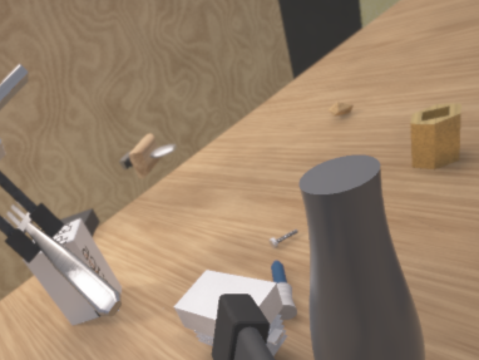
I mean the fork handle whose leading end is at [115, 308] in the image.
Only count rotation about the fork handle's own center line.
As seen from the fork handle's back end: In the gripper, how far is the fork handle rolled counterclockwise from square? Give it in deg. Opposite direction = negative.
-10
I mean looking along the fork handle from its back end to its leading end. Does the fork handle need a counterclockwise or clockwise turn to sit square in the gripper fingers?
Counterclockwise
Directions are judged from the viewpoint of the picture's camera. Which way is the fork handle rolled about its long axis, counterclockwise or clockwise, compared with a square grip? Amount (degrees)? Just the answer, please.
Counterclockwise, 10°
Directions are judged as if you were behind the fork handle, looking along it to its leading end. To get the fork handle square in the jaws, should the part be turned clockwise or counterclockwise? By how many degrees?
Counterclockwise, 10°
